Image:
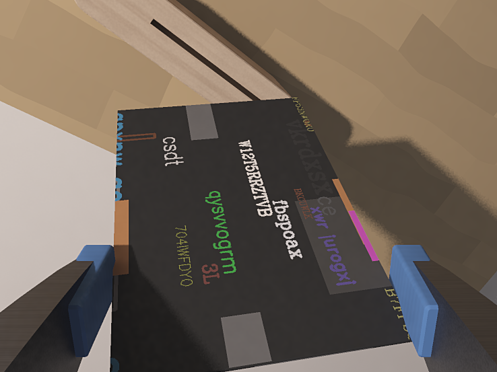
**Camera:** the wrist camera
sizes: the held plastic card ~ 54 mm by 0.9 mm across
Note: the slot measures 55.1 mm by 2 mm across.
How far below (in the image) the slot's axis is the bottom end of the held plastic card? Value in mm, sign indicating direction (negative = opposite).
3

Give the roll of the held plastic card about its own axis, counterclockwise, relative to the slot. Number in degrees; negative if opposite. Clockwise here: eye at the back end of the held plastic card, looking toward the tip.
40

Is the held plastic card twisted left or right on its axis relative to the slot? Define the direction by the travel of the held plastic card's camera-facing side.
left

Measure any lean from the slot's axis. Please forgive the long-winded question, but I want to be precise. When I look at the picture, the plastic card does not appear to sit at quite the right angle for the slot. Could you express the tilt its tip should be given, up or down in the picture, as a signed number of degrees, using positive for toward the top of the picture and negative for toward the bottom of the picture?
-15°

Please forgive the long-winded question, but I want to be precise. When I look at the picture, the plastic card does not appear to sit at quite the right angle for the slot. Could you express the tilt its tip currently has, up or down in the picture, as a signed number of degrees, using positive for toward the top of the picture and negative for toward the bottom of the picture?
+15°

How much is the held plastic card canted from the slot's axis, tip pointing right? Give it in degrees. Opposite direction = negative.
-1

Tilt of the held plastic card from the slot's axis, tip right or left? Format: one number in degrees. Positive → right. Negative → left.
-1

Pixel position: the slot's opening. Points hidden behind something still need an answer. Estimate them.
(215, 69)

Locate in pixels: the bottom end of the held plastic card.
(210, 104)

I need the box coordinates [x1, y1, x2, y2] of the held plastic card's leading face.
[122, 97, 292, 112]

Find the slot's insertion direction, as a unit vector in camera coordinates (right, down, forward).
[-0.17, -0.41, 0.89]

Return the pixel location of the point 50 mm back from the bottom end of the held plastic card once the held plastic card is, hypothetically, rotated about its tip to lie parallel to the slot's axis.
(233, 170)

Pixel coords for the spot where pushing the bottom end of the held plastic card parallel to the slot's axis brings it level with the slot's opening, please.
(200, 76)
